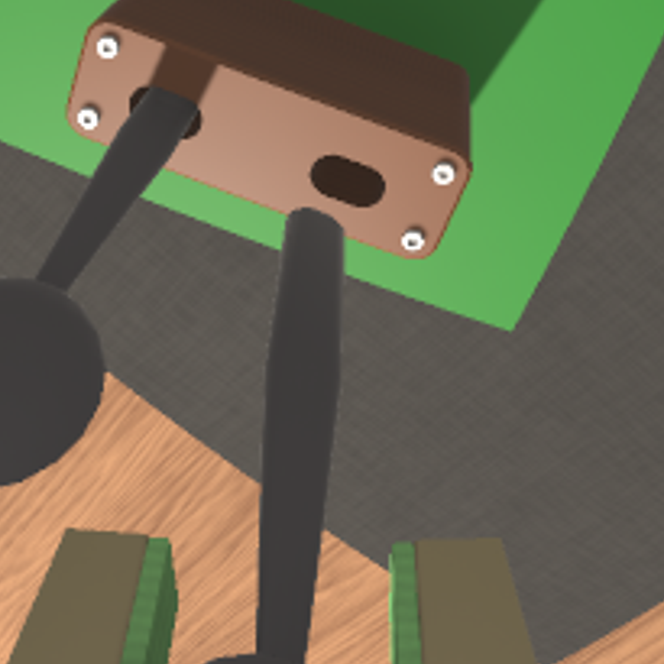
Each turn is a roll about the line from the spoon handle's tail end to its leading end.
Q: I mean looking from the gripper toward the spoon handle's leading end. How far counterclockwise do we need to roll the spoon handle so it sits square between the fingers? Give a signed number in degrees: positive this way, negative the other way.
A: 23
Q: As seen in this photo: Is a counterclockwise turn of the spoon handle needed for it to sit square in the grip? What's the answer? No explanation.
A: yes
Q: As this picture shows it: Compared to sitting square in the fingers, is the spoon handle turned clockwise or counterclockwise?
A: clockwise
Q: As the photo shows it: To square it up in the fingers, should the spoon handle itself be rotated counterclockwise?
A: yes
